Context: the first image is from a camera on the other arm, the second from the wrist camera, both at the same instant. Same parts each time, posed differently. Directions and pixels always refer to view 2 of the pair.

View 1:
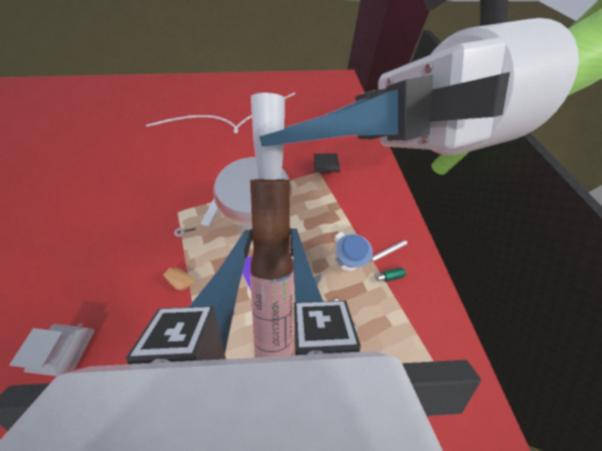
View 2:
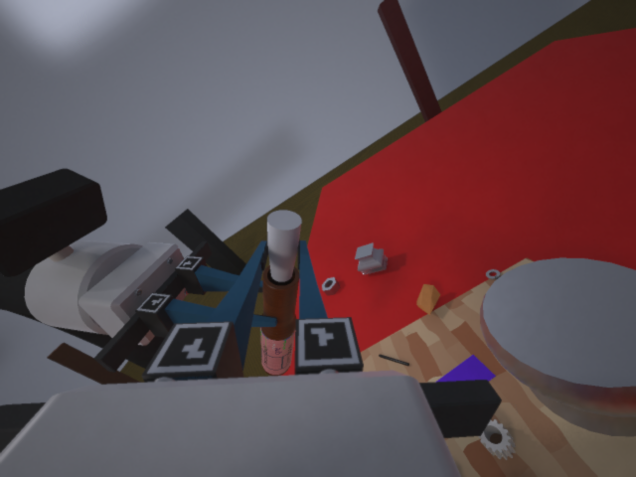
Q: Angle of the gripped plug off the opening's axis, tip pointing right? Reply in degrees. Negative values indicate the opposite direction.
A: 0

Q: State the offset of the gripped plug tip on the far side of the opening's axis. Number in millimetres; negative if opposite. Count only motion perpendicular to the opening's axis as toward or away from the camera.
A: 0.2

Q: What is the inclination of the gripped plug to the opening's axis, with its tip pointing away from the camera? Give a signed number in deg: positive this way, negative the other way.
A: 0

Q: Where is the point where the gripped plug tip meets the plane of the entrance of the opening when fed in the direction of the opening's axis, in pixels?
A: (281, 274)

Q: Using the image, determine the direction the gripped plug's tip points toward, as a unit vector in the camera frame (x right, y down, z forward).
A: [-0.13, 0.76, 0.63]

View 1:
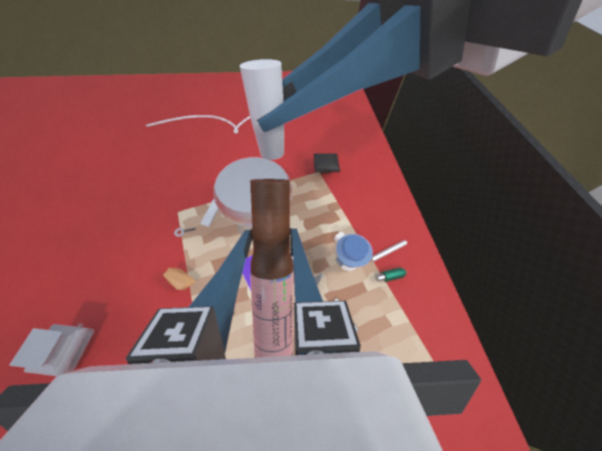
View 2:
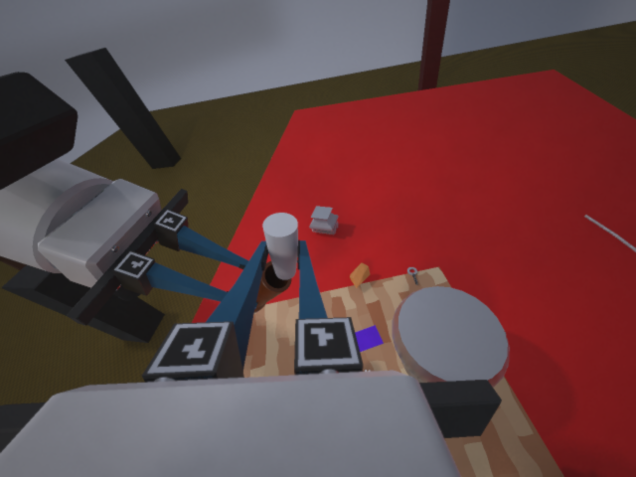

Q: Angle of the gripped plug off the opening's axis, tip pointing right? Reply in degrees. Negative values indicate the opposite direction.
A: 29

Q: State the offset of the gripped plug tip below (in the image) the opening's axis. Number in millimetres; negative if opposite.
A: 1.7

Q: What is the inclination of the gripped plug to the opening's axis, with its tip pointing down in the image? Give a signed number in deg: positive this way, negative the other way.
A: 12

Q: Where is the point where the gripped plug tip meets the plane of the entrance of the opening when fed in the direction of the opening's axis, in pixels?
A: (276, 278)

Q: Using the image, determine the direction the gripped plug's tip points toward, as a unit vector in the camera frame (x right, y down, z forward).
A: [-0.03, 0.67, 0.74]

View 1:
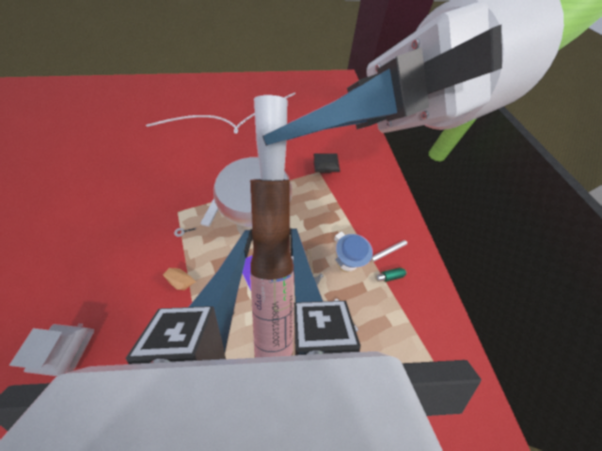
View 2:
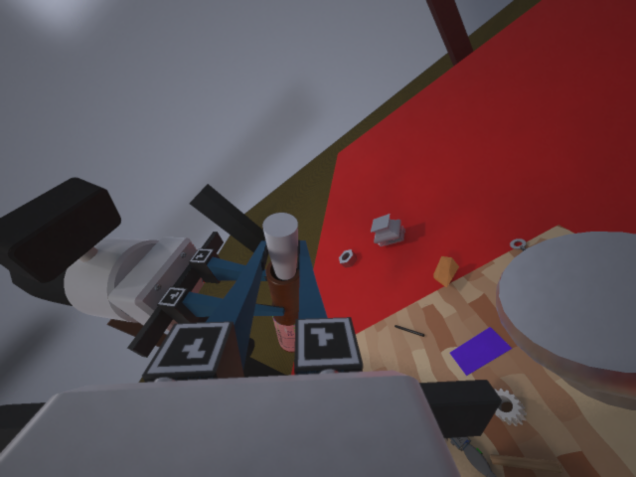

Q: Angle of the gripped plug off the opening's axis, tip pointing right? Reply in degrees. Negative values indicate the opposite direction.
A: 0

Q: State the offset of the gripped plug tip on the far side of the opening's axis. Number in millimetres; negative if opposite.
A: -1.8

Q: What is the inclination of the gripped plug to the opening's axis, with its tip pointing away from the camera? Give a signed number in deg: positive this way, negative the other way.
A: 0

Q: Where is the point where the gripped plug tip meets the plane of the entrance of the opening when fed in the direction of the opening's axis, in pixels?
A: (285, 271)

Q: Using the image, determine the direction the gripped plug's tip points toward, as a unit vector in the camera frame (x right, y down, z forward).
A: [-0.03, 0.67, 0.74]

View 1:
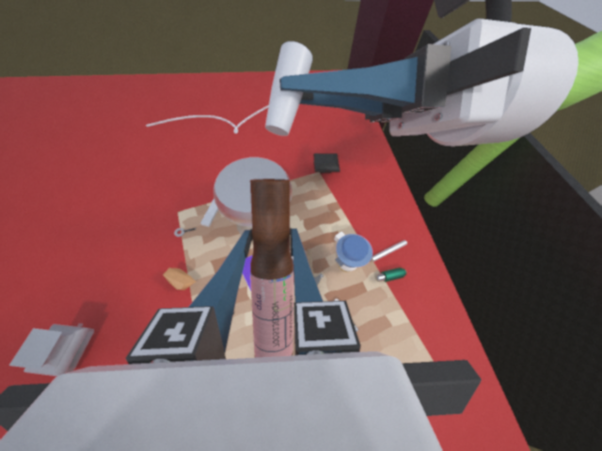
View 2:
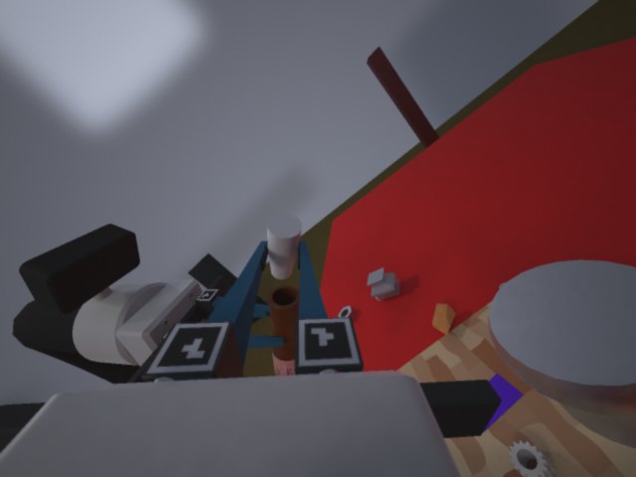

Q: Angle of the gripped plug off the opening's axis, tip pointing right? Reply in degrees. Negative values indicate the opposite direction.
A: -5

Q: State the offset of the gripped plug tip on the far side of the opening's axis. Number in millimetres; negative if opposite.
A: -4.5

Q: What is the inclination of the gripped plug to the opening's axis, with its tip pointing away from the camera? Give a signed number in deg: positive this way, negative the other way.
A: 18

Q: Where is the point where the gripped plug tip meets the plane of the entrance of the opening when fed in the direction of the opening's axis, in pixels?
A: (283, 300)

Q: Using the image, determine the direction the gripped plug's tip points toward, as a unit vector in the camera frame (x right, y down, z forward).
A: [-0.15, 0.65, 0.74]
